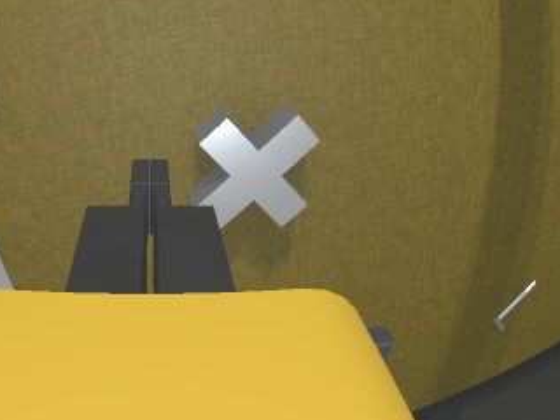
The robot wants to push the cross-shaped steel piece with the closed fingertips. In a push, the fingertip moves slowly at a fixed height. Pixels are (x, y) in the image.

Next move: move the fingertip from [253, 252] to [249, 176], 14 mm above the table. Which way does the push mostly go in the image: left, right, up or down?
up

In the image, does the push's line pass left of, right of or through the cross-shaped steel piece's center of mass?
Through it

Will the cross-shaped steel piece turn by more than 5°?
No
